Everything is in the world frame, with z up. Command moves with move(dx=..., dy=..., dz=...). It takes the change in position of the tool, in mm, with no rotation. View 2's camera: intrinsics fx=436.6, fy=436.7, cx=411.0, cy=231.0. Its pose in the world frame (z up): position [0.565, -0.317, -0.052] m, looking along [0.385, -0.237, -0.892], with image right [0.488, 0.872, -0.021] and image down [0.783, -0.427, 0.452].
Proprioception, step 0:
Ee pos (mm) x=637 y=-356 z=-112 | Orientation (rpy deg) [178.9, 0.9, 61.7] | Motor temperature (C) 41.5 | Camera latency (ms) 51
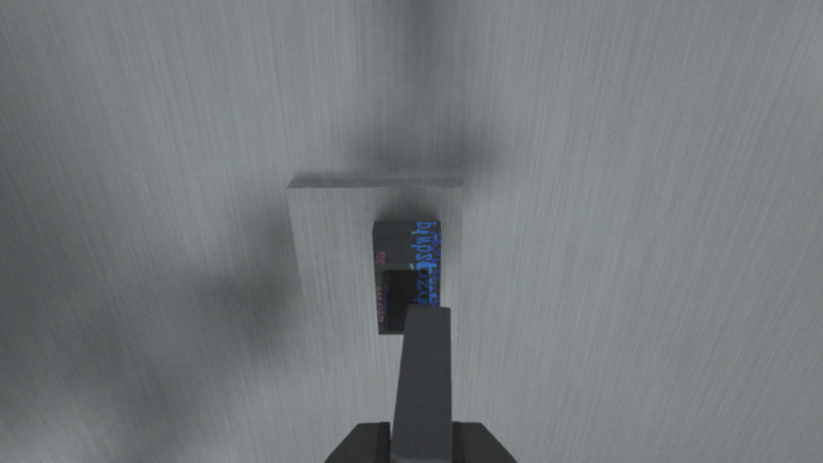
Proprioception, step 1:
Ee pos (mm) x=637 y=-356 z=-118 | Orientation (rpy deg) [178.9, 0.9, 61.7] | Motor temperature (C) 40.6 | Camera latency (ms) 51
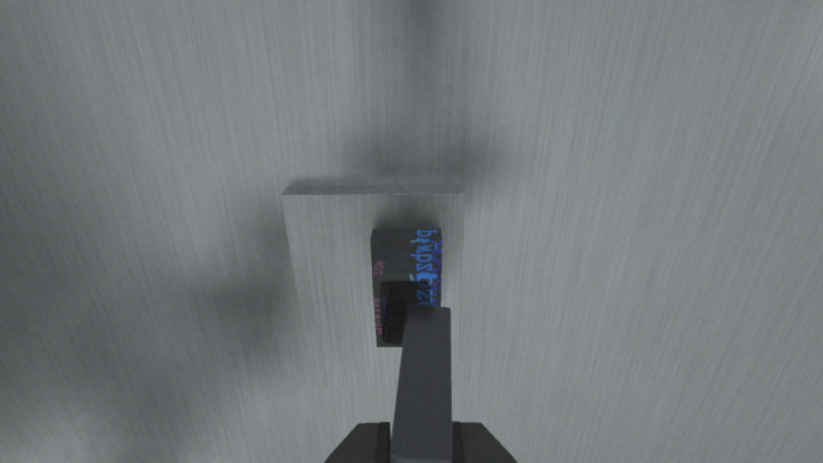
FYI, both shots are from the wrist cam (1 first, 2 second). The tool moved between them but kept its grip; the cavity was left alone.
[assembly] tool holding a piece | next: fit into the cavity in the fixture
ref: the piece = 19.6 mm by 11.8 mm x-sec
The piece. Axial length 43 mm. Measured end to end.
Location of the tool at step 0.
x=637 y=-356 z=-112
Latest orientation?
[178.9, 0.9, 61.7]
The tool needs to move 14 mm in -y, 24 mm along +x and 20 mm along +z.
move(dx=24, dy=-14, dz=20)
